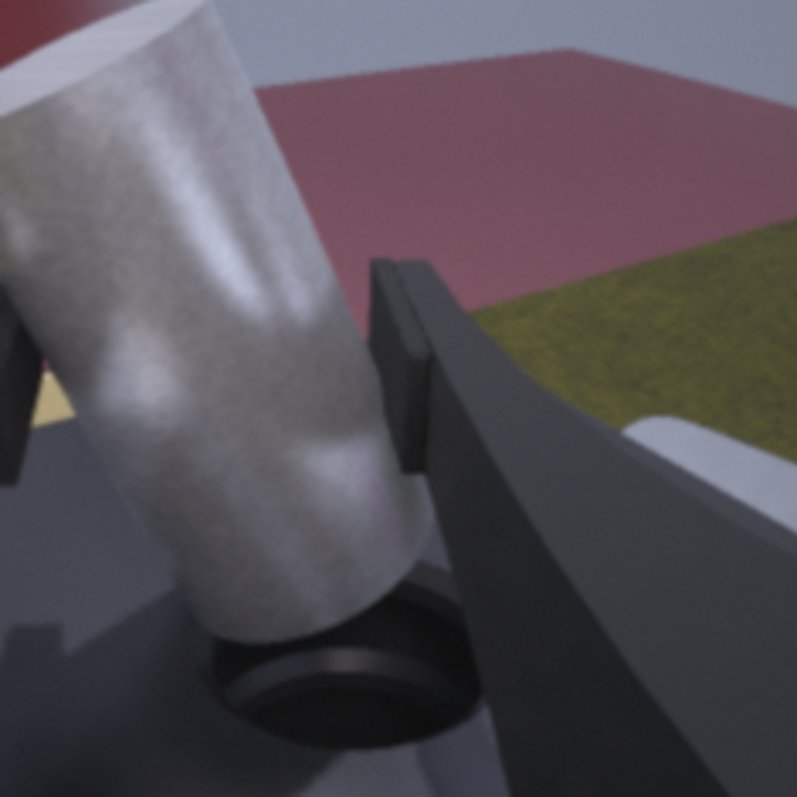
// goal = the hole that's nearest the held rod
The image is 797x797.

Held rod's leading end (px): (307,546)
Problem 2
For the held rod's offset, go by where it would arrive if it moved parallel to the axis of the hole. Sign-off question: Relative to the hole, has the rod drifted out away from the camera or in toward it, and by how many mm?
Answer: Out away from the camera, 7.1 mm
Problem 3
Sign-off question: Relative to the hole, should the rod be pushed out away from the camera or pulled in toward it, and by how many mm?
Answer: In toward the camera, 7.1 mm
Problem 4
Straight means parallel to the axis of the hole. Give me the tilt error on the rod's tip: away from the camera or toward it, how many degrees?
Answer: Away from the camera, 4°
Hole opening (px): (352,640)
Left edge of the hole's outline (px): (211,635)
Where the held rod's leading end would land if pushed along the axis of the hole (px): (306,599)
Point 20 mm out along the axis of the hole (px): (359,484)
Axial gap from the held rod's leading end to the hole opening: 0.0074 m
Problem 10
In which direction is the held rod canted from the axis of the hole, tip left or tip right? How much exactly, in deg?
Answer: Right, 23 degrees
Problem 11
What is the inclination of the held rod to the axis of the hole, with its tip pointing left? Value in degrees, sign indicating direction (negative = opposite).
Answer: -23
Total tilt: 23 degrees
